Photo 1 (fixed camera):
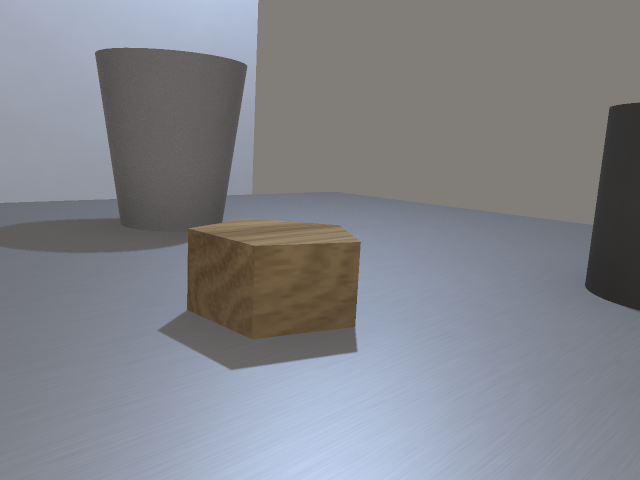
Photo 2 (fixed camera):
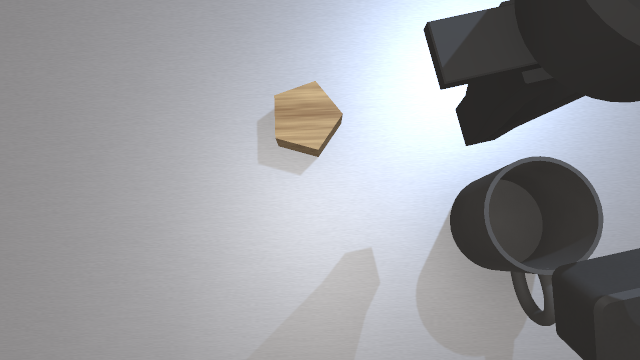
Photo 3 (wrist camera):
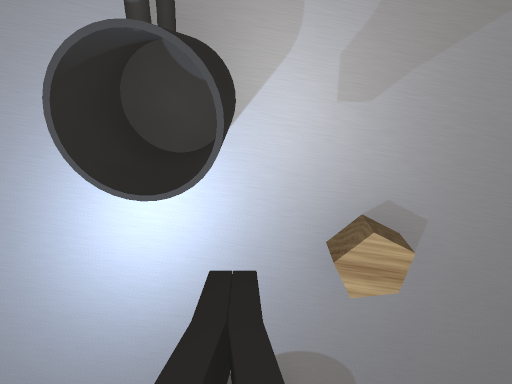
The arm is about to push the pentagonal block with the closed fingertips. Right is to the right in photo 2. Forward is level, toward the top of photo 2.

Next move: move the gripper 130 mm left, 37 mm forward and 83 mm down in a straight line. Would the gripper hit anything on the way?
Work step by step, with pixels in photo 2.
Path of the gripper's tip: [475, 124] to [265, 108]
Height above the table: 119 mm to 37 mm
Nothing is in the way.
Answer: No.
